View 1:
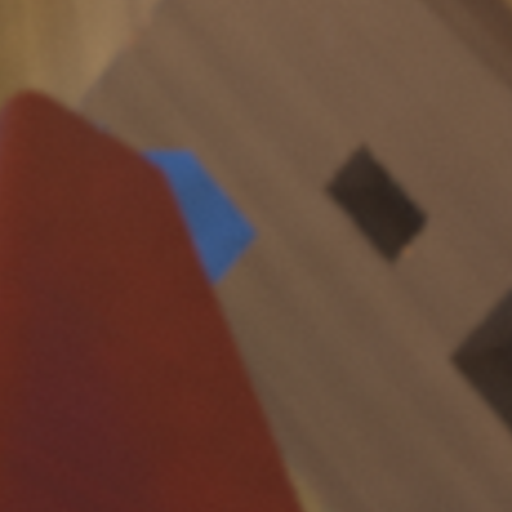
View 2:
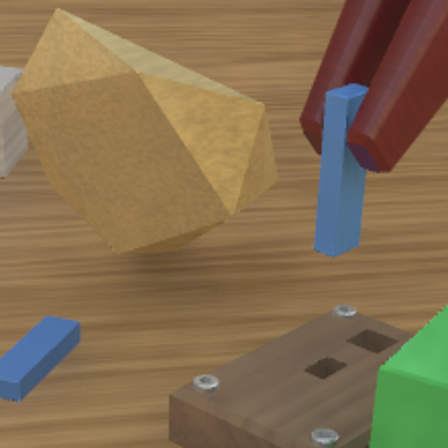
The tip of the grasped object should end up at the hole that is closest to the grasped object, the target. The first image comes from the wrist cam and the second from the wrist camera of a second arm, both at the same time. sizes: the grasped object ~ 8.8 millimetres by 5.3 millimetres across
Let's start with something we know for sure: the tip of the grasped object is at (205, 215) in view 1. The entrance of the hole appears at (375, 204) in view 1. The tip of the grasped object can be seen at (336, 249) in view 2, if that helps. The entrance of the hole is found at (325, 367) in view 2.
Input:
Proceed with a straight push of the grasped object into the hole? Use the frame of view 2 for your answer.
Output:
Yes. It's lined up and straight, so slide it straight in.

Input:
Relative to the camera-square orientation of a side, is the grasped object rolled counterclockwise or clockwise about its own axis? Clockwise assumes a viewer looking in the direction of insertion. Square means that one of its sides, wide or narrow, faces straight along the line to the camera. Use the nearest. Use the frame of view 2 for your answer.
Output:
Clockwise
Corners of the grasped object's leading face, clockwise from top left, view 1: (191, 150), (260, 234), (219, 282), (153, 198)
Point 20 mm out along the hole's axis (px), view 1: (258, 211)
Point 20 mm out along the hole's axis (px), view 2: (332, 284)
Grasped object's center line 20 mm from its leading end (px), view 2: (344, 156)
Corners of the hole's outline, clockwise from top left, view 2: (302, 370), (327, 356), (348, 364), (323, 379)
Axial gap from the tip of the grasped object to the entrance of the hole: 28.1 mm
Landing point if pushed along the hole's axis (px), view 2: (325, 367)
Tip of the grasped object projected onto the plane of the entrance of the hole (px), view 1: (377, 205)
